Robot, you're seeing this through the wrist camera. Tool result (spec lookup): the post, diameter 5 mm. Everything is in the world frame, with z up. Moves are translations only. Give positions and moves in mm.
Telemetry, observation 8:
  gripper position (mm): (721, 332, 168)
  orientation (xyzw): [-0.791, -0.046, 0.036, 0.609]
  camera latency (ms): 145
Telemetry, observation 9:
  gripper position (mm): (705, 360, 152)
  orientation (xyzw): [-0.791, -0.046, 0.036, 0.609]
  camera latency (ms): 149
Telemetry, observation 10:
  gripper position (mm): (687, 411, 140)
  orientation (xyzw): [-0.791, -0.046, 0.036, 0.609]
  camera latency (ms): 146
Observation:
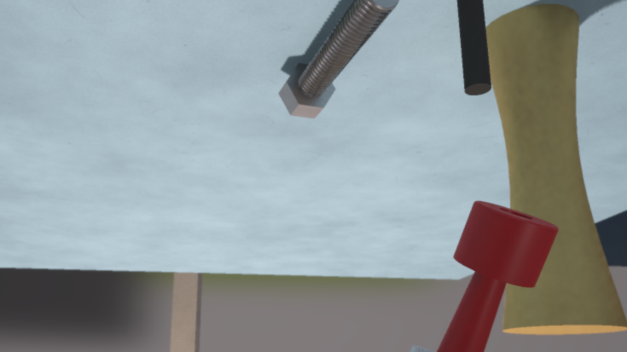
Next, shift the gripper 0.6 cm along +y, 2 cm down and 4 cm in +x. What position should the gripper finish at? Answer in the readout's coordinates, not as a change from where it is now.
(727, 417, 120)

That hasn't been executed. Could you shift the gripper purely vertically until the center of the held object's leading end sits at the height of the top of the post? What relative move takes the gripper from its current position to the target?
(0, 0, -29)

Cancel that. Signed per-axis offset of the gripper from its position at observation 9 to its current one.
(-18, 51, -12)
